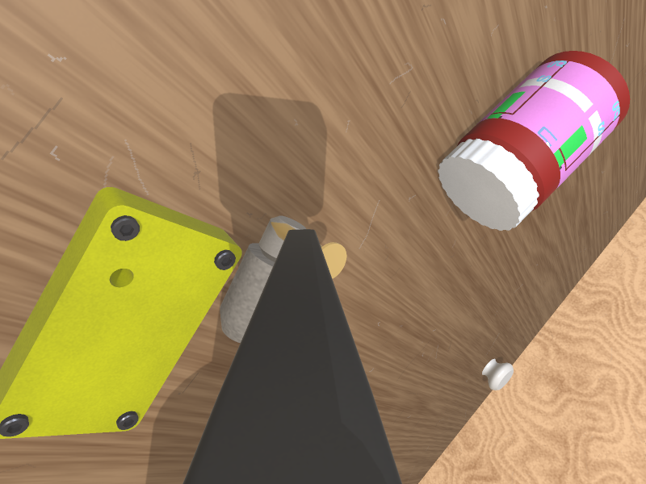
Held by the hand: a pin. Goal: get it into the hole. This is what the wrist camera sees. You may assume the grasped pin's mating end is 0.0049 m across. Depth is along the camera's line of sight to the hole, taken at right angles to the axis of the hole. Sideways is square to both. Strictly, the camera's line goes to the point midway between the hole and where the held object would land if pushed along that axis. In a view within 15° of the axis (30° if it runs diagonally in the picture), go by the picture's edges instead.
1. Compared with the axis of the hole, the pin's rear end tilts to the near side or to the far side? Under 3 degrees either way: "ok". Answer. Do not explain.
near side
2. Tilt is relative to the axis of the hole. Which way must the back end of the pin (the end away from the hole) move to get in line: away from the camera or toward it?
Away from the camera
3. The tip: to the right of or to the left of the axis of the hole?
right
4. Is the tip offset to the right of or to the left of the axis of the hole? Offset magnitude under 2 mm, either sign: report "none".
right
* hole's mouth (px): (121, 277)
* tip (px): (271, 222)
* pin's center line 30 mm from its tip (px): (327, 260)
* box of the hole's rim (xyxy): [109, 268, 133, 287]
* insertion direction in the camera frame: [-0.58, -0.47, 0.67]
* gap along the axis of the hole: 1 mm
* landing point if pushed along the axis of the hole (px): (269, 221)
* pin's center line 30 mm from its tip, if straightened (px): (326, 270)
